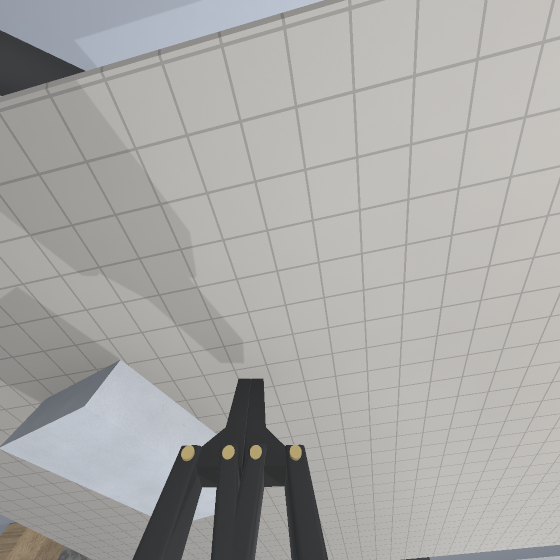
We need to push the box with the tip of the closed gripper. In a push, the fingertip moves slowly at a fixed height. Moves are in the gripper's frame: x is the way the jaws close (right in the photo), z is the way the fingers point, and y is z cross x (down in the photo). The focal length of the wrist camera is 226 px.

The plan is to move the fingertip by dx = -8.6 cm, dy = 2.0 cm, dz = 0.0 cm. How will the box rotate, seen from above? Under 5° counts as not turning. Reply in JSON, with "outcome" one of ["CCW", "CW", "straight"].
{"outcome": "CCW"}

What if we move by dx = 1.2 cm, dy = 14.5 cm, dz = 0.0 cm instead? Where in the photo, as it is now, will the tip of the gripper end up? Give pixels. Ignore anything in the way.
(270, 503)
